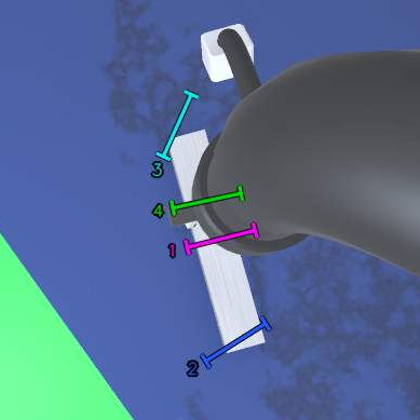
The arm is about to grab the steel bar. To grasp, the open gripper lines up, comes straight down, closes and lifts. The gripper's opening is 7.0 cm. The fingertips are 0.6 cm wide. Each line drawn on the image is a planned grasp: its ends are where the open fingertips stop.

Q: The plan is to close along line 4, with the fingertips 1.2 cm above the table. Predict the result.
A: It swings in the fingers, since they grip too far from its center of mass.
